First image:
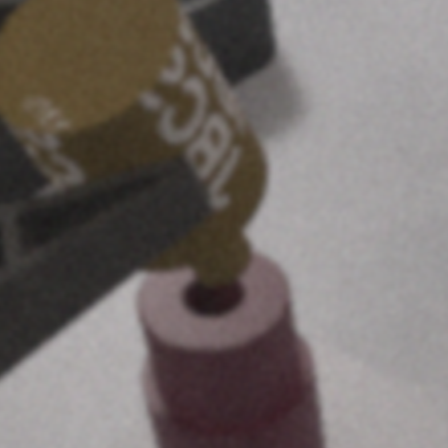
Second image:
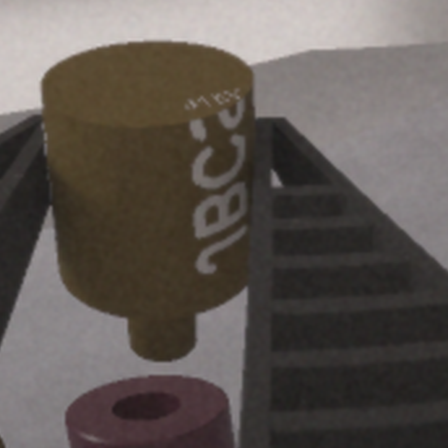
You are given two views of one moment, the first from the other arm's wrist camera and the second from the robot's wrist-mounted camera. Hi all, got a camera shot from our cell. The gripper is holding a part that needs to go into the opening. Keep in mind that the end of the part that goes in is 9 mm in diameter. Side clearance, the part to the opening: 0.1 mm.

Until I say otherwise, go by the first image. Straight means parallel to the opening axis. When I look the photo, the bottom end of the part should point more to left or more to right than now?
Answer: left

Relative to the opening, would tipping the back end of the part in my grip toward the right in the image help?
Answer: Yes

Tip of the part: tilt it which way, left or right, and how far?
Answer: 17° to the left

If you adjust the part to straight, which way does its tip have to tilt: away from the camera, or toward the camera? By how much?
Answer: Toward the camera, 6 degrees

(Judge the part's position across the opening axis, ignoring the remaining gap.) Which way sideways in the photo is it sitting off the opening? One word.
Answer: right

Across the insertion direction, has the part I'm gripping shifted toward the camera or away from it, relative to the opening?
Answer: It has shifted toward the camera.

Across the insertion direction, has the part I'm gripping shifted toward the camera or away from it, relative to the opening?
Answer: It has shifted toward the camera.
